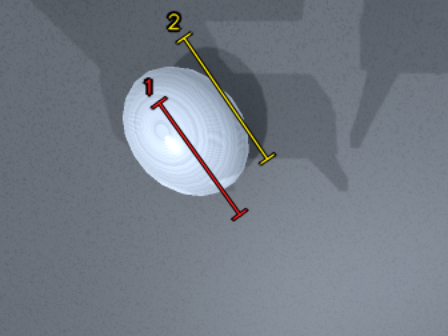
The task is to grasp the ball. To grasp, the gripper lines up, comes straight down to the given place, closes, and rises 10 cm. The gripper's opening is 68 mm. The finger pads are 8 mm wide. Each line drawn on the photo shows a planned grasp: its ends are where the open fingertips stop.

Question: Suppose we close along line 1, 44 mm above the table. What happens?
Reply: A finger hits the ball on the way in.
